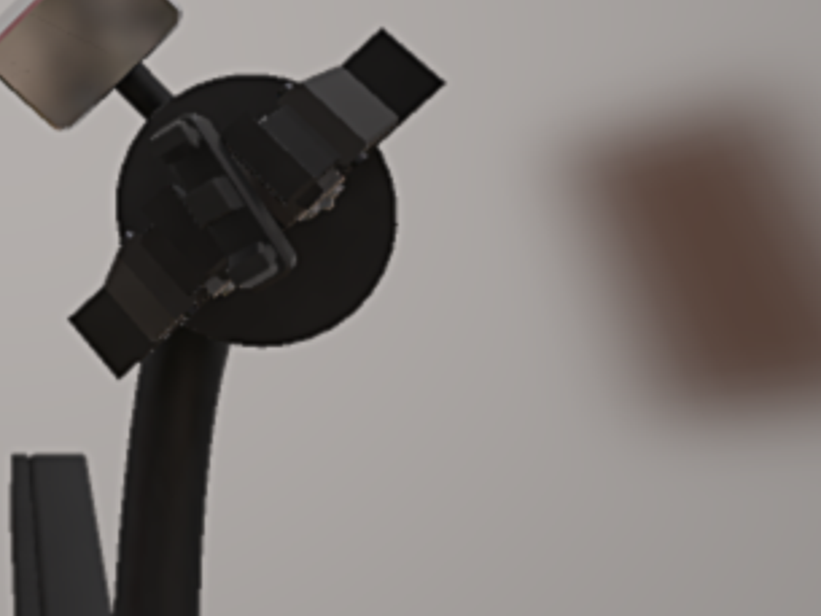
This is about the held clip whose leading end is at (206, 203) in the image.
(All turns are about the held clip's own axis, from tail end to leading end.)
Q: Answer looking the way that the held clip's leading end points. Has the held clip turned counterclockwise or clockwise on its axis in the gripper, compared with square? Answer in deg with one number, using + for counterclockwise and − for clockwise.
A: 12
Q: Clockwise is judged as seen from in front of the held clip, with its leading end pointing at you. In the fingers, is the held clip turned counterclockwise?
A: No
